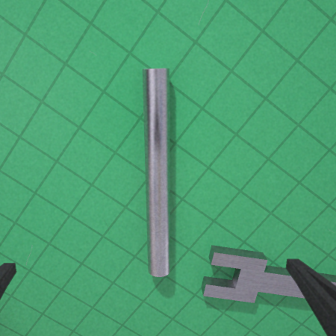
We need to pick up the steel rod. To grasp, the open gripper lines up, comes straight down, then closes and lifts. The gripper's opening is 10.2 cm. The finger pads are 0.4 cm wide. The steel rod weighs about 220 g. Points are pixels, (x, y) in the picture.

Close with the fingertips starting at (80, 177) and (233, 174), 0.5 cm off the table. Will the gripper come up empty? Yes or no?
No
